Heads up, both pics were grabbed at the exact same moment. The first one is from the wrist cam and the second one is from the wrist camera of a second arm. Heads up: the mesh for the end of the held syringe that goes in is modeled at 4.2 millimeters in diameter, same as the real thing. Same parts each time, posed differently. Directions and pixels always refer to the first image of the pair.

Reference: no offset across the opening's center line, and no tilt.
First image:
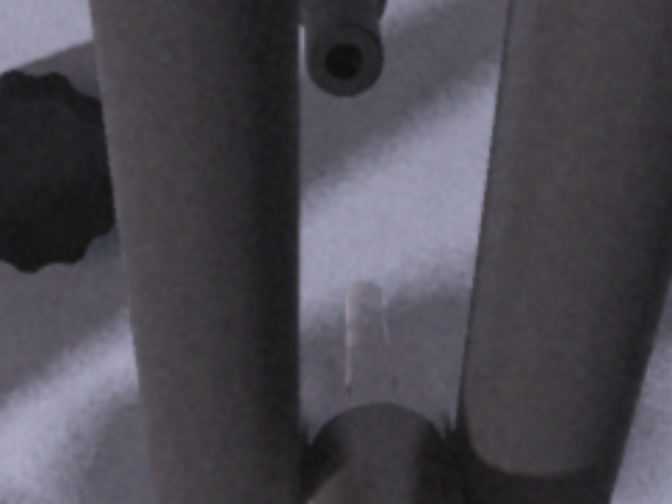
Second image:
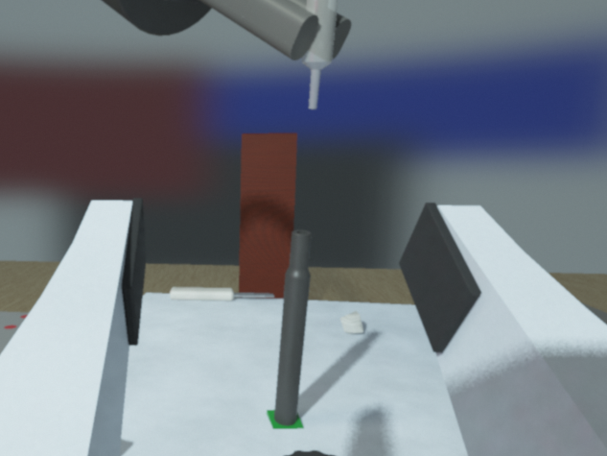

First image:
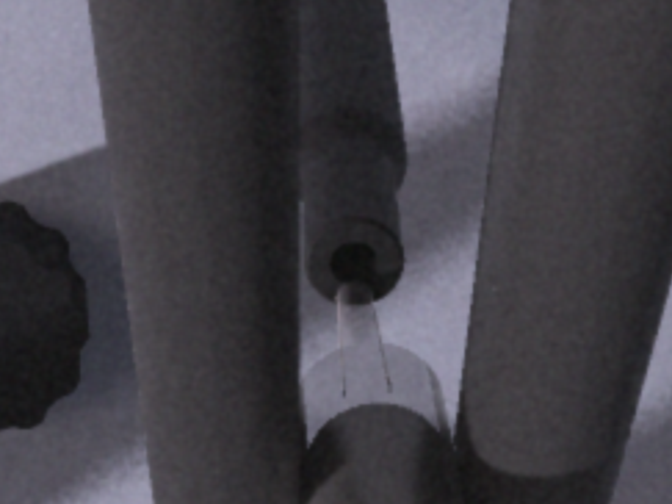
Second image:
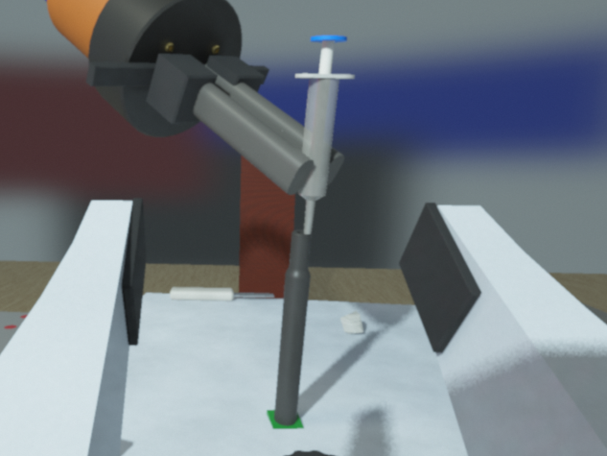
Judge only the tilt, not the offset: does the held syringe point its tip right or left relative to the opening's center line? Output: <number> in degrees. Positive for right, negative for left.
-2
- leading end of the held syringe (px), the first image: [354, 297]
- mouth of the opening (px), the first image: [354, 264]
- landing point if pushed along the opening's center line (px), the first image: [354, 296]

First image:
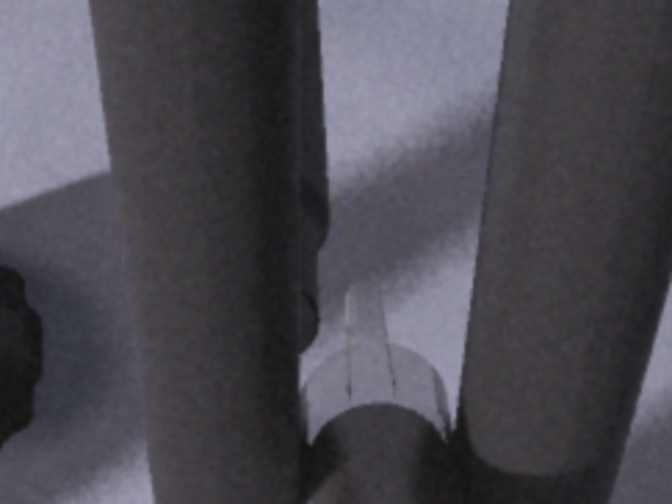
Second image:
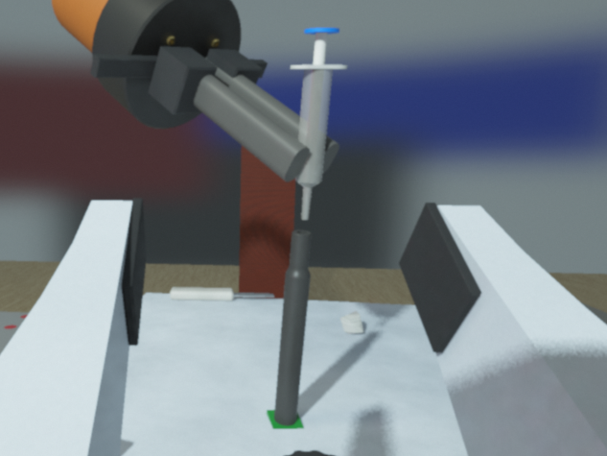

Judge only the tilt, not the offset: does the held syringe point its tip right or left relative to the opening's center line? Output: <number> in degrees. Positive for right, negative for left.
0

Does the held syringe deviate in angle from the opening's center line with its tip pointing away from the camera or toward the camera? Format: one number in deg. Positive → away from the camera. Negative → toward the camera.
0
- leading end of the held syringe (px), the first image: [364, 297]
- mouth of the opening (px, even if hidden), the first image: [271, 323]
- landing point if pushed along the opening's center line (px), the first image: [362, 276]
